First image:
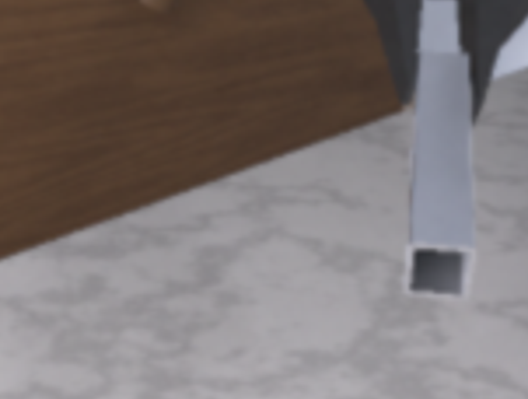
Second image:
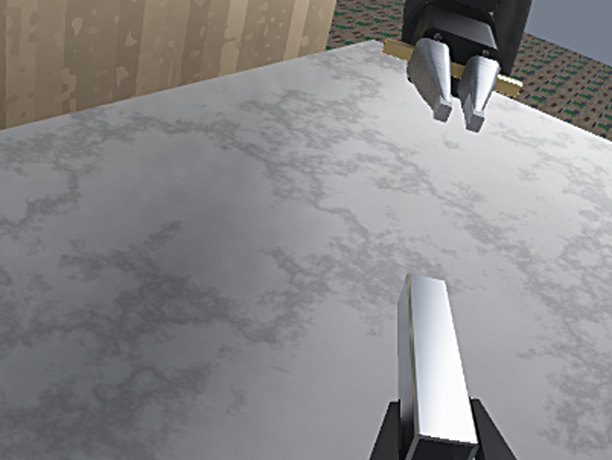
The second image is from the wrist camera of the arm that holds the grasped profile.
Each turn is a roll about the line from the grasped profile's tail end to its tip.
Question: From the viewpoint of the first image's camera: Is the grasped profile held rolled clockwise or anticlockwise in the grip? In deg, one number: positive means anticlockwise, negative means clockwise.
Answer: 15
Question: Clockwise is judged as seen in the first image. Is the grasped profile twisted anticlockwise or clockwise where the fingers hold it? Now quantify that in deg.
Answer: Anticlockwise, 15°
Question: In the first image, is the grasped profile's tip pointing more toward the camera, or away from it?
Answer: Toward
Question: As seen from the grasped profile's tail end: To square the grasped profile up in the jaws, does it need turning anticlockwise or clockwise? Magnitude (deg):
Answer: Anticlockwise, 15°
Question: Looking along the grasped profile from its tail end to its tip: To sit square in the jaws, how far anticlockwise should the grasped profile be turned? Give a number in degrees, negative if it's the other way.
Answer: 15
